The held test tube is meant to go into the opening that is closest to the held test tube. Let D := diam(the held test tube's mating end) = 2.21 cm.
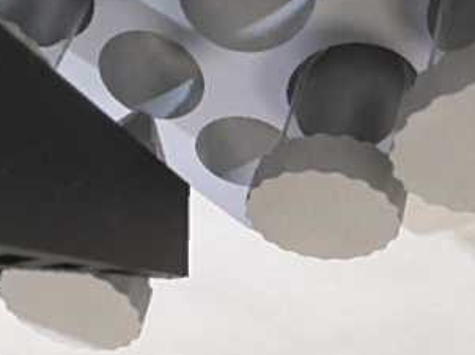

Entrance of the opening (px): (150, 78)
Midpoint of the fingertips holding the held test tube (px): (122, 243)
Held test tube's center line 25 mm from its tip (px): (113, 193)
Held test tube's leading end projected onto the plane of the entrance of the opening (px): (153, 93)
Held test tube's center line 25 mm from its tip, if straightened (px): (106, 205)
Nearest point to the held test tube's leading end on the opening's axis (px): (139, 104)

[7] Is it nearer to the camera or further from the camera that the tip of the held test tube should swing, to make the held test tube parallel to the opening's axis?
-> Nearer

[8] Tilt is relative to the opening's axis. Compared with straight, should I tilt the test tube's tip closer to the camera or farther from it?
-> Closer to the camera.

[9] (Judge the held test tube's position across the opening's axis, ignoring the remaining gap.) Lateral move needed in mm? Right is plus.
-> -2.0 mm

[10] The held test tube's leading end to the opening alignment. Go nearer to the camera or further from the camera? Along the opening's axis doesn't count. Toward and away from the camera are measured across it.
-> Nearer

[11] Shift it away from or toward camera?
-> Toward

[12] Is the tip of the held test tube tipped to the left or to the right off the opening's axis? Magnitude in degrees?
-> 1° left
